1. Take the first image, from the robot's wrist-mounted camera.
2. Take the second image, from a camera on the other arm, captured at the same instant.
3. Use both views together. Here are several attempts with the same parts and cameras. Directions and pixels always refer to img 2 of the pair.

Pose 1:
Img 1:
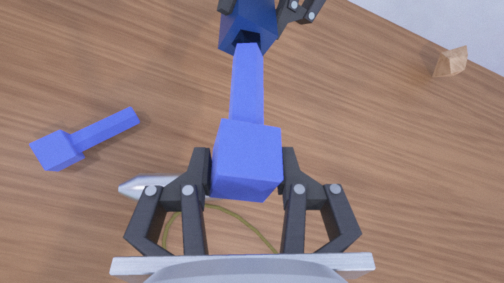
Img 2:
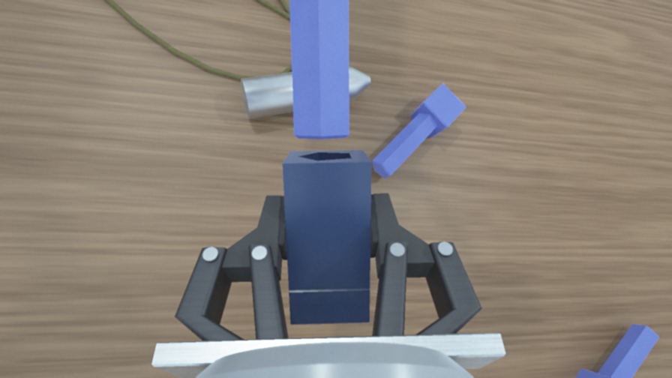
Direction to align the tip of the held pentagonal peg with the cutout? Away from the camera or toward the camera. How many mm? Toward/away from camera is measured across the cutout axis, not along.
2.4 mm toward
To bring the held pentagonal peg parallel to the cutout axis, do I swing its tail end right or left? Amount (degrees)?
0.2 degrees left
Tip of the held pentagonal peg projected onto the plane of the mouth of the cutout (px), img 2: (322, 155)
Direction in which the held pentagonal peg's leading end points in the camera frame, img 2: [0.01, 0.98, 0.20]
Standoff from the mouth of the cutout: 6.3 mm

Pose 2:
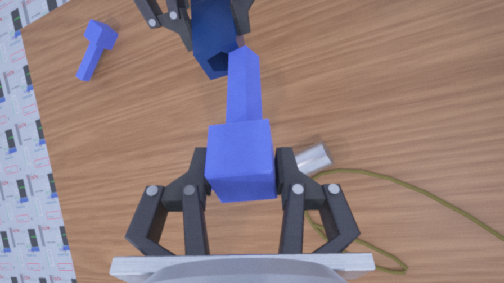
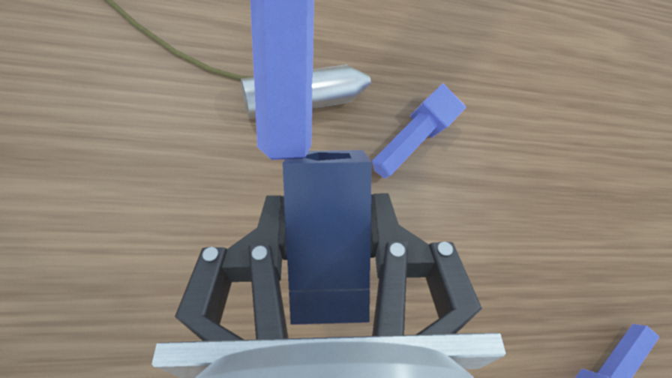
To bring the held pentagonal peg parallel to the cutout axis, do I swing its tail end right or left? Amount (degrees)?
2.4 degrees left
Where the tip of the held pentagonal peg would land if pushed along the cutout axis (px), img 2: (285, 157)
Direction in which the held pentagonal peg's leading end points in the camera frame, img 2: [-0.05, 0.90, 0.43]
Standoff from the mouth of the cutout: 1.7 mm

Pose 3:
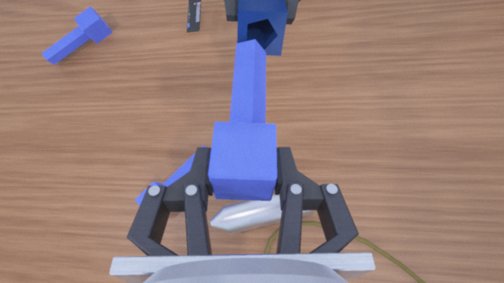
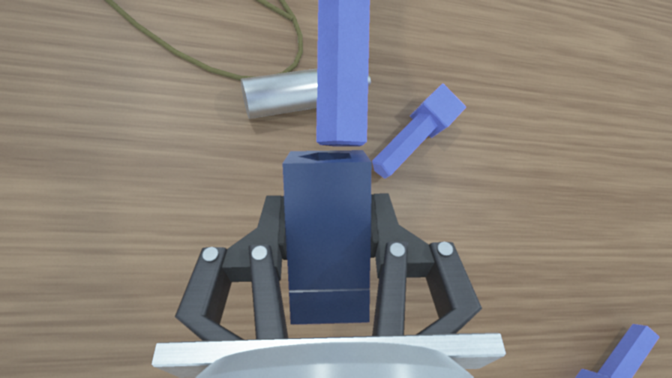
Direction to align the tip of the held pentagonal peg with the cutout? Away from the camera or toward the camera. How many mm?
9.8 mm toward
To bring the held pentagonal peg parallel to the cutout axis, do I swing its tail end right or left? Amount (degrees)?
1.7 degrees left
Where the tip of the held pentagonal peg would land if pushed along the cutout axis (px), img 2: (343, 151)
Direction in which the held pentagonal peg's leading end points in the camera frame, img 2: [-0.02, 1.00, 0.06]
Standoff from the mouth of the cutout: 2.4 mm

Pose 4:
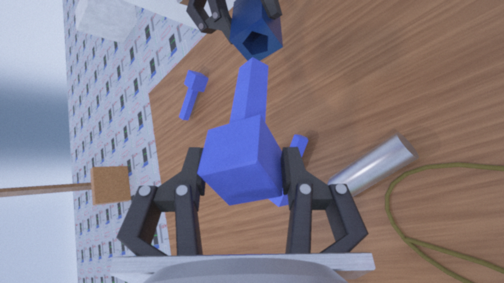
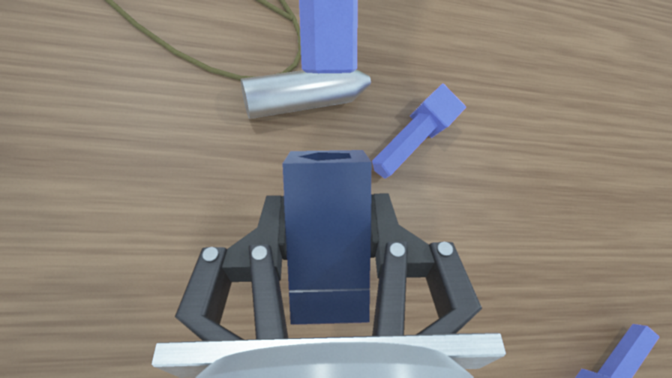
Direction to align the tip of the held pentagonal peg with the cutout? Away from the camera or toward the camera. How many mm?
0.6 mm toward
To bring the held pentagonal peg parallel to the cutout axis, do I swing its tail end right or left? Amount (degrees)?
0.0 degrees
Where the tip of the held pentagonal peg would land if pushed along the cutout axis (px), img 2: (332, 155)
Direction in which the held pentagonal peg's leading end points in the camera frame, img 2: [0.01, 0.94, 0.33]
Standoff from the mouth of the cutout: 28.5 mm
